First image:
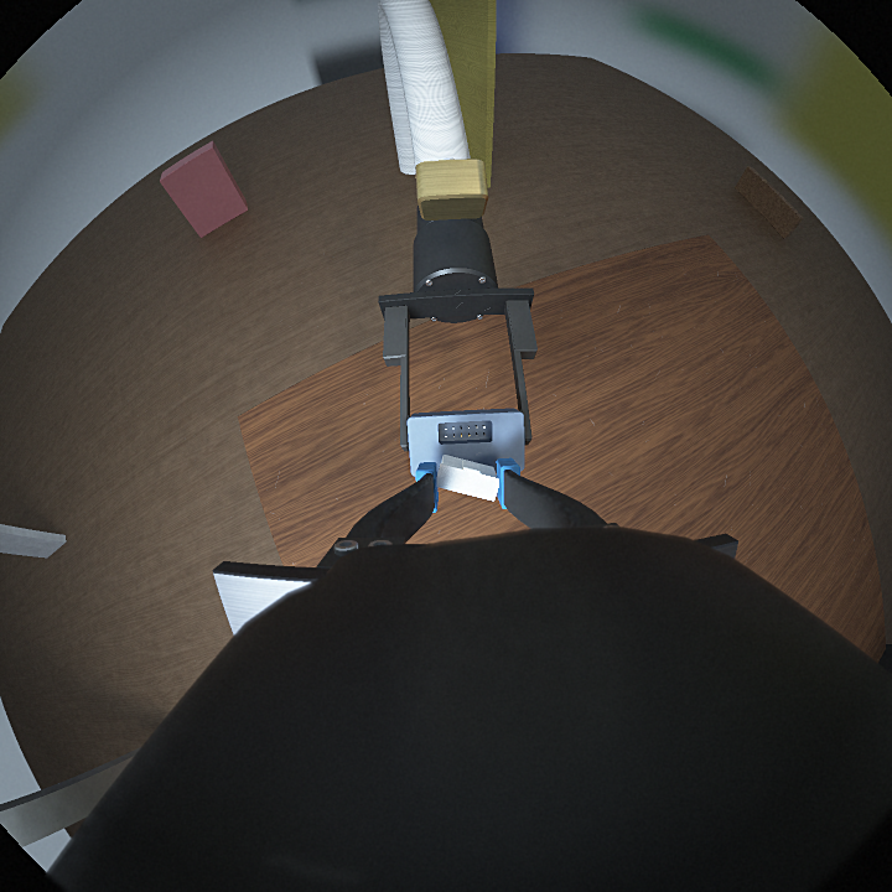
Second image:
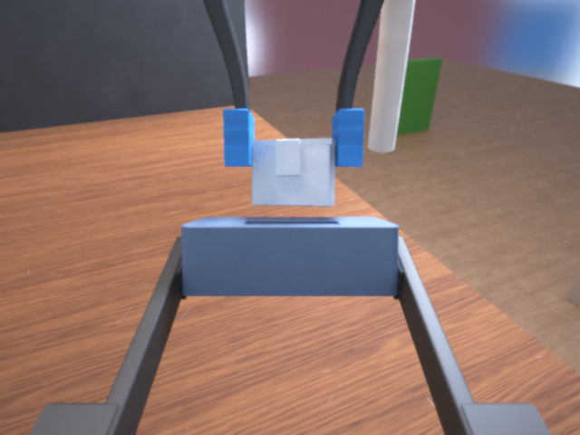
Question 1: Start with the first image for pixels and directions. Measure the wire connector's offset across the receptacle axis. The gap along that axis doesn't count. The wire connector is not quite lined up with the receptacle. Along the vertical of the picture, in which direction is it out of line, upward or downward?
Downward

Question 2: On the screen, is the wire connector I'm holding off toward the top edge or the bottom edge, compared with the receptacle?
bottom

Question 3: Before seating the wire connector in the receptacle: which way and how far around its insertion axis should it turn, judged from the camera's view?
counterclockwise 18°

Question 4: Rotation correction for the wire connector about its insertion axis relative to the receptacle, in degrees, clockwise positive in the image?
-18

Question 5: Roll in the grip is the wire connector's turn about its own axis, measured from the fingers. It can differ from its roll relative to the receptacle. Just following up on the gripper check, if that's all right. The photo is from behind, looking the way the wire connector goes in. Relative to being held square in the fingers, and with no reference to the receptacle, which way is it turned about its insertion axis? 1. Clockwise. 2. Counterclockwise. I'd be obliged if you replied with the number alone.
1

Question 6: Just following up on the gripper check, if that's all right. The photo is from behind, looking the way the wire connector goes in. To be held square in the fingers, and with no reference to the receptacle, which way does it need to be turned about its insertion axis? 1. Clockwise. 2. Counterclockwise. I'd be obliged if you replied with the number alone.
2
